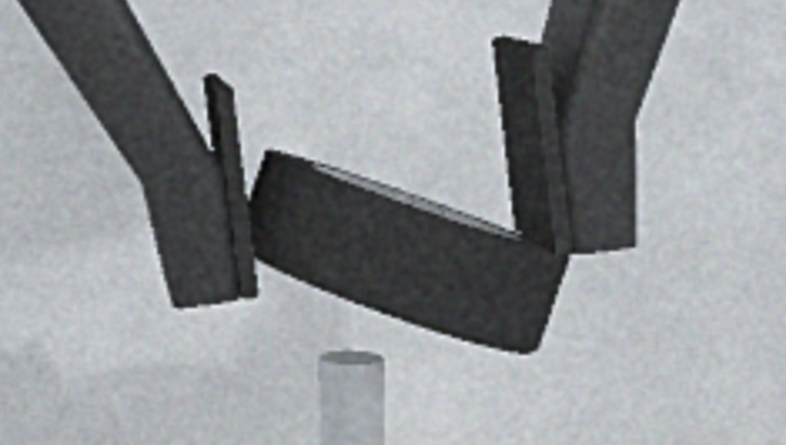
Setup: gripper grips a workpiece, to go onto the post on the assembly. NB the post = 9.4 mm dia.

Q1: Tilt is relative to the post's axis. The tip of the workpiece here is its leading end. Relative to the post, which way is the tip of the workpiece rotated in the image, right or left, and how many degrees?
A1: Left, 19 degrees
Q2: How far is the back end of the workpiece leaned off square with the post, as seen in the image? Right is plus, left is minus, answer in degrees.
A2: 19°
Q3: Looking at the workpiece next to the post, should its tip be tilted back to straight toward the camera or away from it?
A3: Its tip should be tilted back away from the camera.
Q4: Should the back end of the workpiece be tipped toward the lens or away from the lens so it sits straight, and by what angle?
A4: Toward the lens, 5°
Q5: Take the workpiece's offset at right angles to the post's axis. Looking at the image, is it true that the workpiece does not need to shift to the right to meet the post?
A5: Yes
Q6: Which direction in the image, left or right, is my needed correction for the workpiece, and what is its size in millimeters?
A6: Left, 4.6 mm
